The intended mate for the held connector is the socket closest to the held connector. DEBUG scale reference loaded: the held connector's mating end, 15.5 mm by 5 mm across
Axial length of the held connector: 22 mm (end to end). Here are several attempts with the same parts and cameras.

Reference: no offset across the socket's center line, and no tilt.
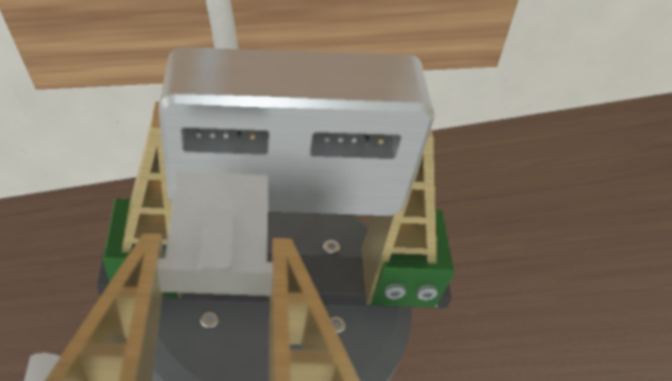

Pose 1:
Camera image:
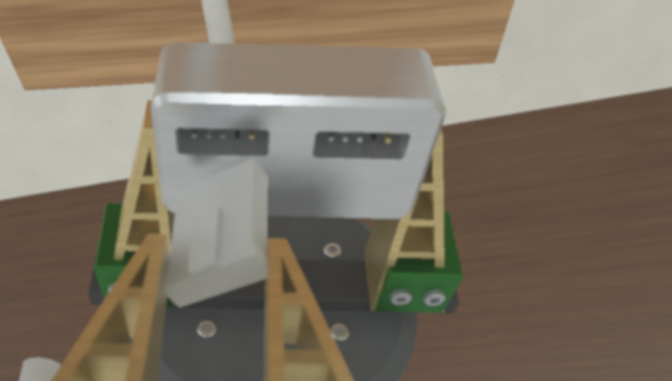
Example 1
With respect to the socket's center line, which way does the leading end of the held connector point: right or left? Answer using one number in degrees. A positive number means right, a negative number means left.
1
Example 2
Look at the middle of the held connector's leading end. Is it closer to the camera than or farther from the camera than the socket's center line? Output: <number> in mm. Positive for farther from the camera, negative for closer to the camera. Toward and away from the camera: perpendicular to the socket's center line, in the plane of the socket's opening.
4
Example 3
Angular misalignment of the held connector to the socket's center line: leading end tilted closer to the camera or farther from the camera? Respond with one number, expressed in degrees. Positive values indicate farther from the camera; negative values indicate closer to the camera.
0
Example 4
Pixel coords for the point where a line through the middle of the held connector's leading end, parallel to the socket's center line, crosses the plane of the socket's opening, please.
(223, 162)

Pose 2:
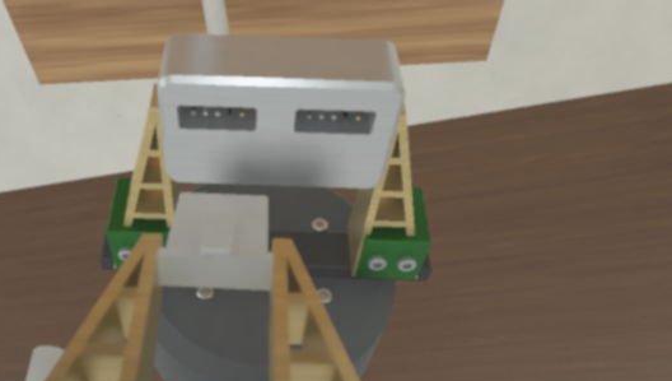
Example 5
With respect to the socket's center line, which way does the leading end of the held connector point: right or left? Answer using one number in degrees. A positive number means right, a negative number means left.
2
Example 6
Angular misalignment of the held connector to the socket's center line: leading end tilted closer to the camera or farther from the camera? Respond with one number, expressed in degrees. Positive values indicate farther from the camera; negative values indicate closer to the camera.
18
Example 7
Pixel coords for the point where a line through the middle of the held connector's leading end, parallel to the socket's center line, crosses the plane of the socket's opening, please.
(229, 119)

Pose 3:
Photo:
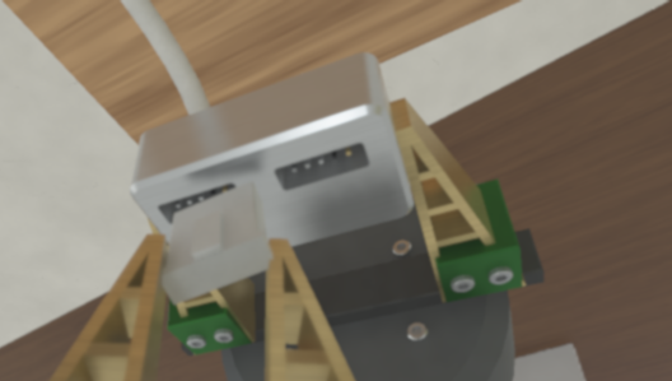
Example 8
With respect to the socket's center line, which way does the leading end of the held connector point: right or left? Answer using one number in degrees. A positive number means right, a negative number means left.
-1
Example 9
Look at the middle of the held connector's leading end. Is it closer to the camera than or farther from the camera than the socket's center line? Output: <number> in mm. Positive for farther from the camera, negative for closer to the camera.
-4
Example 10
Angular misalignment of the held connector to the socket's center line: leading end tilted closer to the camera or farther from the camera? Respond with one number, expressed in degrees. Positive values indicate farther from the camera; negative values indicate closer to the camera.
20
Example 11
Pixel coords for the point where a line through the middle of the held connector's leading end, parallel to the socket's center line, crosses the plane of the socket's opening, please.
(219, 189)
